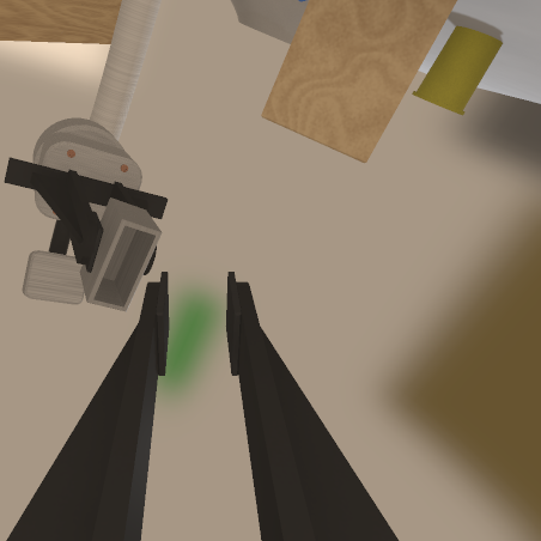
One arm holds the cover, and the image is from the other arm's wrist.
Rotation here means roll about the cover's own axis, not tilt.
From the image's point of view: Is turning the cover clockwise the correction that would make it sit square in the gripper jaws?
No
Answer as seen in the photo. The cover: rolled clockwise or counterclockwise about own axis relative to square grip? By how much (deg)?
6.0° clockwise
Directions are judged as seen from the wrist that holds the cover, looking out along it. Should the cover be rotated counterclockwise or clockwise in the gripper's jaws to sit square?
Clockwise
